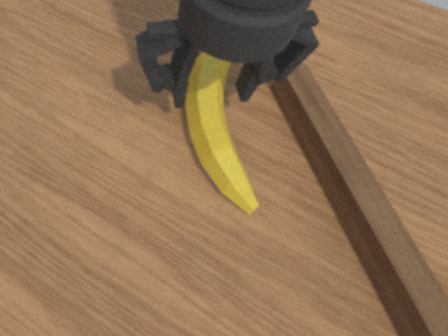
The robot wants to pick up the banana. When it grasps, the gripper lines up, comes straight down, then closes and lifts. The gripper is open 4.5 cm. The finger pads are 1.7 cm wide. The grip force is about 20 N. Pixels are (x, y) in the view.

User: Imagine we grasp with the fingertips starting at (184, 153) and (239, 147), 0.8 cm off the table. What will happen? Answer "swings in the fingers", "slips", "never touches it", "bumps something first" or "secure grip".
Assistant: secure grip
